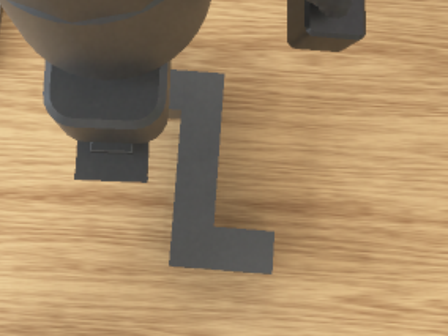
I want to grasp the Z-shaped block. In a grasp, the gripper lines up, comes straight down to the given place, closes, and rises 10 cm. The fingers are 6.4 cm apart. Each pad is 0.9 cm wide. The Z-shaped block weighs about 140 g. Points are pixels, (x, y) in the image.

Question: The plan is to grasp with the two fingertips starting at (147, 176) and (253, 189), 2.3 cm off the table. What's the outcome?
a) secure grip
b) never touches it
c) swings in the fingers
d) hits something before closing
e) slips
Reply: a
